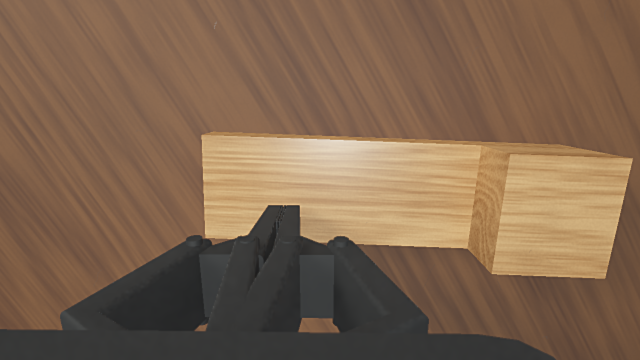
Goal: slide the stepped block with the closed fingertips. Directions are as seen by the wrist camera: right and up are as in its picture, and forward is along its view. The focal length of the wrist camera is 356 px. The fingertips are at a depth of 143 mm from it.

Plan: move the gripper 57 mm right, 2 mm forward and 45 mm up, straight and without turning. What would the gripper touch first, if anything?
The stepped block

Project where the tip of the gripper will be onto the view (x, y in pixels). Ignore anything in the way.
(426, 118)

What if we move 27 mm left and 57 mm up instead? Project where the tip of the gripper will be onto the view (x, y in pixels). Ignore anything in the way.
(218, 87)
